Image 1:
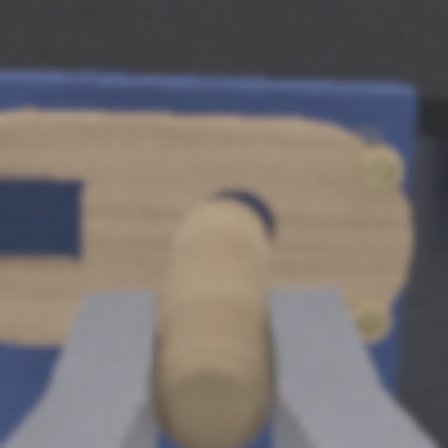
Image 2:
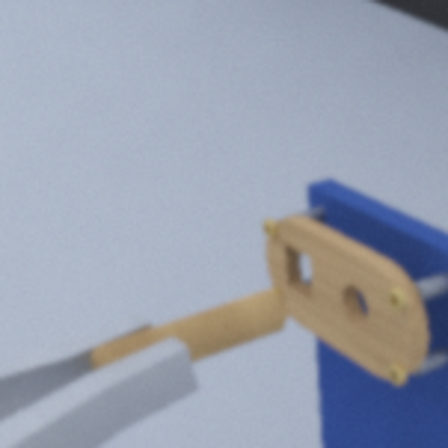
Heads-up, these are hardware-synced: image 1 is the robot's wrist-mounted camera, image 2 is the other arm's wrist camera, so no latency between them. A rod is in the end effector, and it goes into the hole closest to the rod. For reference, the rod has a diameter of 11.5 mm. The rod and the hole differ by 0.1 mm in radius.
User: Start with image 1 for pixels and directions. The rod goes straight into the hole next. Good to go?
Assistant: Not yet. Swing the rod's tail end 2.4° to the right and 2.4° toward the top of the picture, pivoting on its tip. Shift the rod 2.3 mm to the right and 5.1 mm toward the bottom of the picture. Then guide it straight in.
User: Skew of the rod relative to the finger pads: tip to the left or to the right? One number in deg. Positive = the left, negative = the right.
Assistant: -2.0
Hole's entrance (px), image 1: (234, 229)
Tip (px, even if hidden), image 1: (222, 238)
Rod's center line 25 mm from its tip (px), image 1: (217, 310)
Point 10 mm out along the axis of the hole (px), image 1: (236, 249)
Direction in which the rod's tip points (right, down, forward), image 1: [0.03, -0.31, 0.95]
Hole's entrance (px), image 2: (355, 305)
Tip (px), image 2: (279, 308)
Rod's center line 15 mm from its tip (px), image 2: (229, 325)
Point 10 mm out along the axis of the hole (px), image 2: (325, 315)
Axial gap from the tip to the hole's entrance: 22.6 mm
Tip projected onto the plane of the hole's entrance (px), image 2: (349, 285)
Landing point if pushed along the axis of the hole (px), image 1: (218, 194)
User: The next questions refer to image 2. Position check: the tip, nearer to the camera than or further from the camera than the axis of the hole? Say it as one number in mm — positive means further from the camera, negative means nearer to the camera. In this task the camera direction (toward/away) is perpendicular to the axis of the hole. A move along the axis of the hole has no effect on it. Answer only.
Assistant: -0.5
